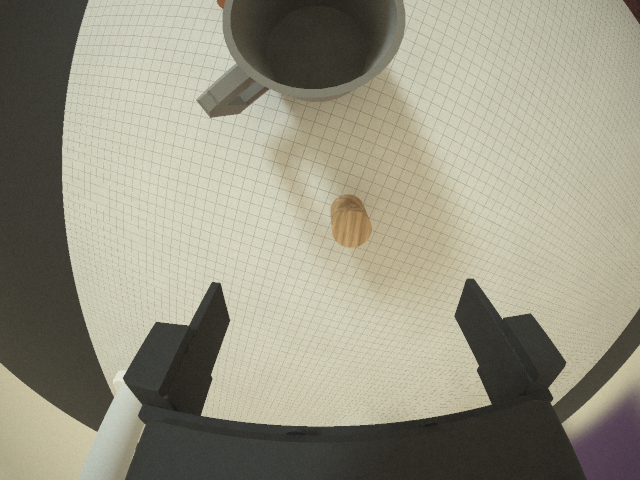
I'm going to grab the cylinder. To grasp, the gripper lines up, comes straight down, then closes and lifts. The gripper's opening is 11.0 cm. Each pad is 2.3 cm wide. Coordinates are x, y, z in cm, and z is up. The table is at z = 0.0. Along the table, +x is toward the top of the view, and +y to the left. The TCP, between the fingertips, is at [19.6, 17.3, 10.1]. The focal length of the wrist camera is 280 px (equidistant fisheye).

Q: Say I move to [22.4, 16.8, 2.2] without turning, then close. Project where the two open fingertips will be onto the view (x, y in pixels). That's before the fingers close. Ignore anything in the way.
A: [263, 190] and [427, 190]

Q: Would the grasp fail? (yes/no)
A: yes
